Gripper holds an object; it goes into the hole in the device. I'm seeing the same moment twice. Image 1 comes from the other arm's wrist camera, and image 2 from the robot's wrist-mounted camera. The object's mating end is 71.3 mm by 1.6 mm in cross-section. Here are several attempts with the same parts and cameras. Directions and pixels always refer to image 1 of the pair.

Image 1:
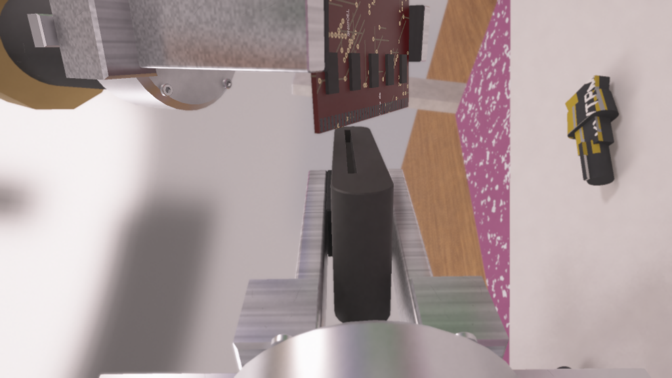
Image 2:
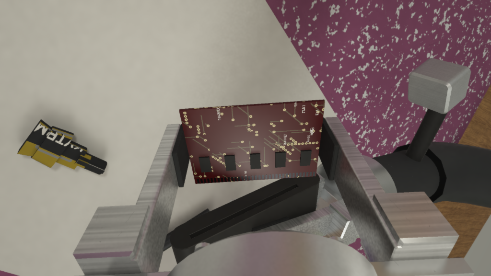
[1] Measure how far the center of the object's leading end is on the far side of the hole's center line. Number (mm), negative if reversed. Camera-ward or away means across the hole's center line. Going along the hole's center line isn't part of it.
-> -9.6

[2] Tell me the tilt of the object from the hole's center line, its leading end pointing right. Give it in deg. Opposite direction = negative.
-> +2

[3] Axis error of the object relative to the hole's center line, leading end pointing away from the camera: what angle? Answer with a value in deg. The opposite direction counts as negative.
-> -2

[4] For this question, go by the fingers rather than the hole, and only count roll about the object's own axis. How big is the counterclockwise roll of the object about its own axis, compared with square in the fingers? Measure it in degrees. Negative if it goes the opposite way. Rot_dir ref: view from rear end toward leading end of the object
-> 0

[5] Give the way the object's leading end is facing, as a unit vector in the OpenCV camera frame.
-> [0.05, 0.96, 0.29]

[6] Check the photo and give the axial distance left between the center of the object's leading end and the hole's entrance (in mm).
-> 12.1 mm

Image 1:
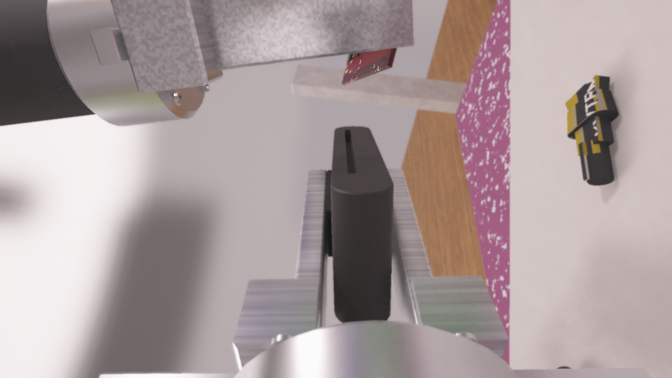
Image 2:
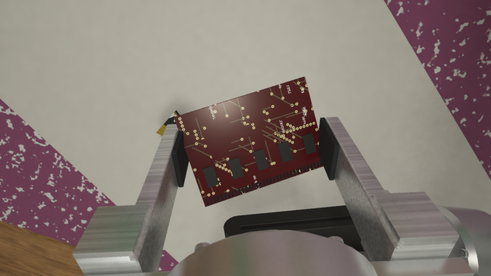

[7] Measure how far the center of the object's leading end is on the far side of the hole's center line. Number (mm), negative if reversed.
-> +18.9

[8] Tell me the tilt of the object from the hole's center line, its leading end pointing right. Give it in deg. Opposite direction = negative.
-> -15

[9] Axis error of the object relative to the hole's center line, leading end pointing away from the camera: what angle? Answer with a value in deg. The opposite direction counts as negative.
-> -12

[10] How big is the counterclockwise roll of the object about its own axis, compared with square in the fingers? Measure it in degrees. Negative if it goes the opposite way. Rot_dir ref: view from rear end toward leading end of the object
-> +8

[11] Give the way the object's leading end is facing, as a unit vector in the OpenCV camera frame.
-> [-0.25, 0.96, 0.13]

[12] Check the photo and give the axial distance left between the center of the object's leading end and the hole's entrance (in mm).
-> 23.9 mm

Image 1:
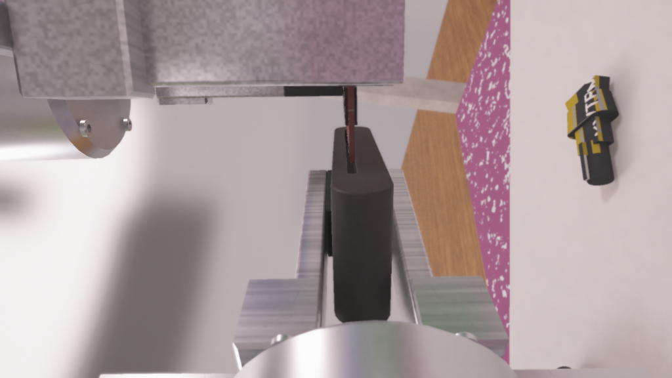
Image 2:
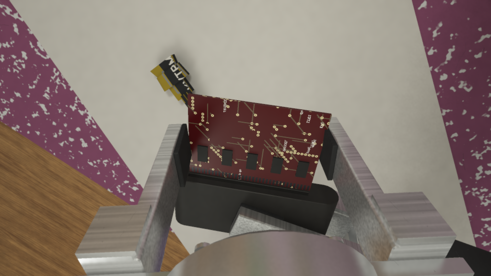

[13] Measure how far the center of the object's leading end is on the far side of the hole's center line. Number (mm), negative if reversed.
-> -0.4

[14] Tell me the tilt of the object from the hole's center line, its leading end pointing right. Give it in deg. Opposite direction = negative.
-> 0

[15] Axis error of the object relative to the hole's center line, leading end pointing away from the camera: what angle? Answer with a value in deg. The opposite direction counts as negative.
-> 0

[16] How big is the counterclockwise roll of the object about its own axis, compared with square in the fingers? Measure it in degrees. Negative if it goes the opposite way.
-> -10

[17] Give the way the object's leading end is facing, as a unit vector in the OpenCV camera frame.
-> [0.03, 0.95, 0.31]

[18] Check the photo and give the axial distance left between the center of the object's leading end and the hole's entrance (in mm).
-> 3.1 mm

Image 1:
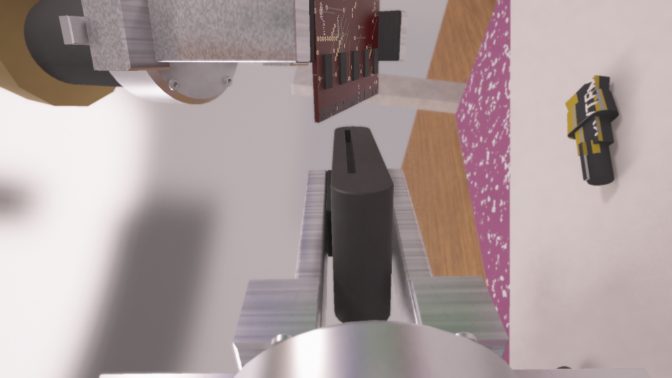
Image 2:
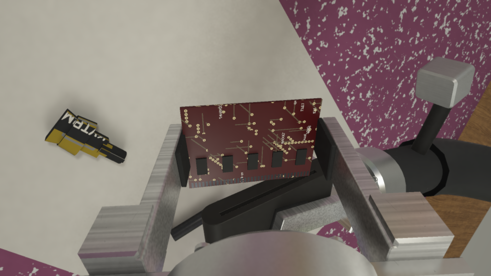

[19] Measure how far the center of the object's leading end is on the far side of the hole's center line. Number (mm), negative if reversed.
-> +14.1

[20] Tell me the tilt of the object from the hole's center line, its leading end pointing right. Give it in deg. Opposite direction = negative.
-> 0

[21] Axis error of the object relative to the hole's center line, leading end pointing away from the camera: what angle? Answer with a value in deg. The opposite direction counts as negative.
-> +2

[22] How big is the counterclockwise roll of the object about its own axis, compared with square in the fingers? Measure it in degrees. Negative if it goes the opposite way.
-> +8

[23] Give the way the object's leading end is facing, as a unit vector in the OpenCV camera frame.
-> [0.03, 0.93, 0.35]

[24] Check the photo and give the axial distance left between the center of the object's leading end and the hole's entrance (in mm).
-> 13.6 mm
